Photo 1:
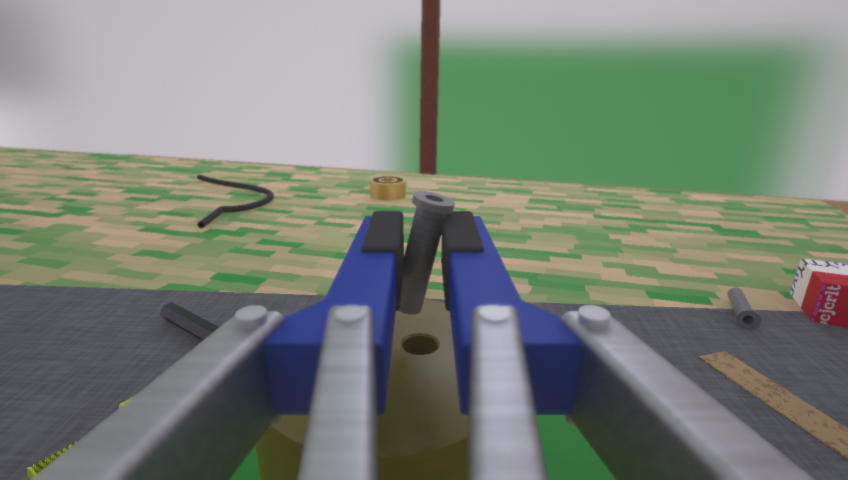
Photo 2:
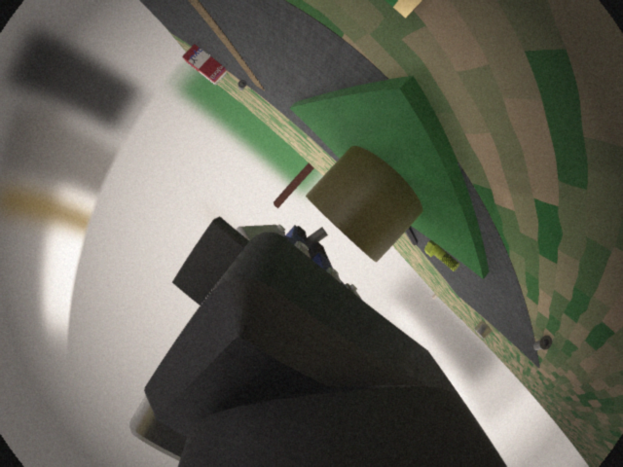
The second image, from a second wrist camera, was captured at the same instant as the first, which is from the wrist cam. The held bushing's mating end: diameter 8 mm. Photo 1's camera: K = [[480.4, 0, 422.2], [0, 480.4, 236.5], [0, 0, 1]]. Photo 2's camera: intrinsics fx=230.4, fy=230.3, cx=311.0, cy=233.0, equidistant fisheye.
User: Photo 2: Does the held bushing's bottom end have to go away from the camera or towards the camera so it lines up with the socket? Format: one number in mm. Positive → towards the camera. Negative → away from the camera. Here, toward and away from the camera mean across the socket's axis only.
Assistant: +4
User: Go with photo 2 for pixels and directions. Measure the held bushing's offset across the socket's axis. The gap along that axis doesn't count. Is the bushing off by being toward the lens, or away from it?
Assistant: Away from the lens, 4 mm.
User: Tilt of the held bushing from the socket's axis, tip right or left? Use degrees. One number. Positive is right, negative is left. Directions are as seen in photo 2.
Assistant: +12
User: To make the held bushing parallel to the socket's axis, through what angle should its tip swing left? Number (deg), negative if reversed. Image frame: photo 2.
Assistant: +12
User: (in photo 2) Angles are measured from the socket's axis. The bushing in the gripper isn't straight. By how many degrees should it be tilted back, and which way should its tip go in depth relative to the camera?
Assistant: 4°, tip toward the camera
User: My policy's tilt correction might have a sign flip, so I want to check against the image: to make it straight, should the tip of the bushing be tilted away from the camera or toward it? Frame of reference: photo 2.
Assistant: The tip should be tilted toward the camera.
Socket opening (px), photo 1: [420, 343]
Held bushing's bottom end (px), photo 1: [407, 306]
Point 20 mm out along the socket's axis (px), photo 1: [421, 277]
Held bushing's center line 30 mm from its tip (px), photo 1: [432, 204]
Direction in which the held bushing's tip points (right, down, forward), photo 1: [-0.23, 0.91, 0.34]
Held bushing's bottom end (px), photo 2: [325, 230]
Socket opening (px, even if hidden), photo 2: [330, 219]
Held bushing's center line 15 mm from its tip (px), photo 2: [308, 242]
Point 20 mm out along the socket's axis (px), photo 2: [312, 239]
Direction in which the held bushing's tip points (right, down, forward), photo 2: [0.81, -0.58, -0.08]
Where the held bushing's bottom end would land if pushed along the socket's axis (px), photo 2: [334, 221]
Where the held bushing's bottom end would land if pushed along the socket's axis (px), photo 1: [407, 336]
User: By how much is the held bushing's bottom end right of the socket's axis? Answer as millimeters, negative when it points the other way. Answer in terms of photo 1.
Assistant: -4
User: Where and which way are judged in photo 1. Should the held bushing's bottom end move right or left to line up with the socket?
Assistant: Right
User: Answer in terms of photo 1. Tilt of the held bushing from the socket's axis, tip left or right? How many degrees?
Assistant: Left, 12 degrees
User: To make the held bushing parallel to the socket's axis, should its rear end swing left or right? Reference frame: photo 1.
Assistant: Left
